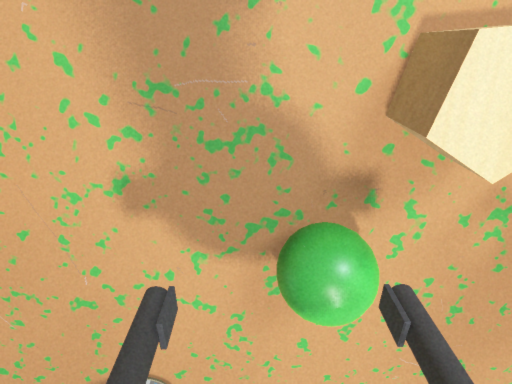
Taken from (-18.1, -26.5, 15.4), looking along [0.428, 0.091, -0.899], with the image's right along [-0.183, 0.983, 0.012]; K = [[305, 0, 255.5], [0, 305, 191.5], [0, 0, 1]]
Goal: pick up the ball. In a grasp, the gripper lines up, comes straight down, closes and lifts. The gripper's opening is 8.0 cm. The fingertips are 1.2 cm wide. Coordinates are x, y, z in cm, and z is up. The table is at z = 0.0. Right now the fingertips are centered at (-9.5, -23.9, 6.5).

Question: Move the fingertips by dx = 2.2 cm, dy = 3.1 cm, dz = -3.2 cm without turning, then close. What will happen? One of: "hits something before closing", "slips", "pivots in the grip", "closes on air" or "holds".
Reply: holds

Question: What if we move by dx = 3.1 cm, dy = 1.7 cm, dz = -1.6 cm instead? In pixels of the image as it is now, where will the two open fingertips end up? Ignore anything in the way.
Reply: (214, 322) and (377, 321)

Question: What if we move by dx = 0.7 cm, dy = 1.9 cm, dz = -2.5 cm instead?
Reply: (225, 274) and (391, 273)

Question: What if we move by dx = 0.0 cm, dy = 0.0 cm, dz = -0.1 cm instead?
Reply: (177, 294) and (379, 292)

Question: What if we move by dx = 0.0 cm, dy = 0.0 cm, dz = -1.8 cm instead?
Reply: (185, 267) and (365, 265)

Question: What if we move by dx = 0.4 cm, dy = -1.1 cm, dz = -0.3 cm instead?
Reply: (150, 294) and (348, 292)

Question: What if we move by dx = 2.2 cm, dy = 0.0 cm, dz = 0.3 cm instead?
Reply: (171, 341) and (364, 339)

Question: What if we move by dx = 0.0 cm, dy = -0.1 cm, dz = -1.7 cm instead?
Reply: (182, 267) and (363, 265)
